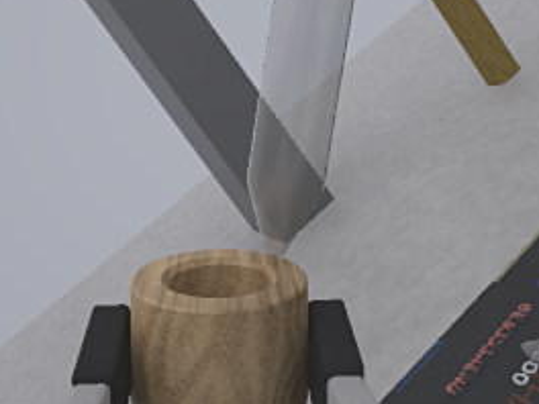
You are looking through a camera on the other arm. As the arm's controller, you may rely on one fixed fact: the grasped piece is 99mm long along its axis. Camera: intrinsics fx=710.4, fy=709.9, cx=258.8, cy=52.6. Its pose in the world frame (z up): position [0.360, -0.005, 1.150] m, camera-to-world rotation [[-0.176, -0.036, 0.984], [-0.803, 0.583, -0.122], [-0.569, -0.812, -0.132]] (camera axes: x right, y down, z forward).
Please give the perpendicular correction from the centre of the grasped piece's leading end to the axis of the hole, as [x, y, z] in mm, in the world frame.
[-8.8, 8.7, 6.1]
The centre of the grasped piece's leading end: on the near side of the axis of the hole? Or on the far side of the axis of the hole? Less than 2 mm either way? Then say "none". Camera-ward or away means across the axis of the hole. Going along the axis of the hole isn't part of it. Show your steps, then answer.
Leading end at [274, 251], hole at [219, 275]
Gap along the axis ≈ 0.4 mm
Pushed straight in, it lands at [274, 254]
Its miss has a component of 21.2 px to the far side
Scale that way ≈ 2.03 px/mm
Offset = 21.2 / 2.03 = 10.4 mm
Answer: Far side
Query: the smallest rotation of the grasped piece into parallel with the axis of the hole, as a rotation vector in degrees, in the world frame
[-7, 5, 3]
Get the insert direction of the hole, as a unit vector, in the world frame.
[0.00, 0.58, -0.82]
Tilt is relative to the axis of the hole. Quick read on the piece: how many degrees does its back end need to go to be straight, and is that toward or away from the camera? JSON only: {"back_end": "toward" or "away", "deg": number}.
{"back_end": "away", "deg": 5}
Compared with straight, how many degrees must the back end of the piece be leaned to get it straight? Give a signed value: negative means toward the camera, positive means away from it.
+5°
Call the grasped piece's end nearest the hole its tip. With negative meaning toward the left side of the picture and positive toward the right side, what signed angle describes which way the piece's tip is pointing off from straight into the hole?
-8°
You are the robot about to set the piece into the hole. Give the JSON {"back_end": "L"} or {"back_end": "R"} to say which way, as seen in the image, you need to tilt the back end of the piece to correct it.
{"back_end": "L"}
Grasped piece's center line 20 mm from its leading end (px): [292, 139]
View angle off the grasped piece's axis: 68°
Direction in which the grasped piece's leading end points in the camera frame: [-0.14, 0.98, 0.12]
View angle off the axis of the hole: 70°
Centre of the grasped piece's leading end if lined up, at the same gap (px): [219, 273]
